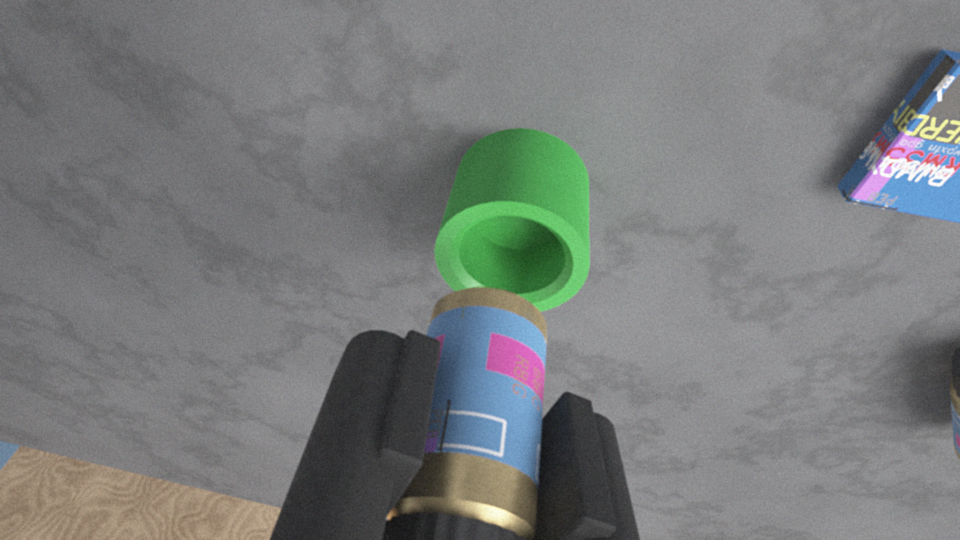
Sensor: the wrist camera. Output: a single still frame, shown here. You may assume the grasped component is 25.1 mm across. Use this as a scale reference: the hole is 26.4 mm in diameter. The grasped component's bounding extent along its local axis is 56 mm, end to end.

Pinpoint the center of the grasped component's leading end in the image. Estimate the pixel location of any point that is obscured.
x=489, y=317
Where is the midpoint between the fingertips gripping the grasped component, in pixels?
x=477, y=405
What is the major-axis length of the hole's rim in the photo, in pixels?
108
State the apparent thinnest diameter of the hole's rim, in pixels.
77
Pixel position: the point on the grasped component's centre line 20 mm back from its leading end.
x=477, y=400
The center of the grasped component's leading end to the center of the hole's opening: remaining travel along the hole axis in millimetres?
18.7 mm
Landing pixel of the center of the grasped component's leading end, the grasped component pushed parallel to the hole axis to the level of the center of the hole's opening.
x=499, y=258
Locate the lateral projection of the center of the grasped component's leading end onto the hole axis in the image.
x=501, y=322
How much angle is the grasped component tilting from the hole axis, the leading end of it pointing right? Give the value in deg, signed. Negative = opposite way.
-1
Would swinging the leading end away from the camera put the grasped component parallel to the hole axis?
yes
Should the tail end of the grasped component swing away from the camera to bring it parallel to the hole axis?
no
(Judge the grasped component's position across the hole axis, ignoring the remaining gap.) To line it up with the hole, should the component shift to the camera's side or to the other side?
the other side
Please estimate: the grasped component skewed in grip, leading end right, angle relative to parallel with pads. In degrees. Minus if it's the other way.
-2
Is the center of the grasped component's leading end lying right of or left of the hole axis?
left
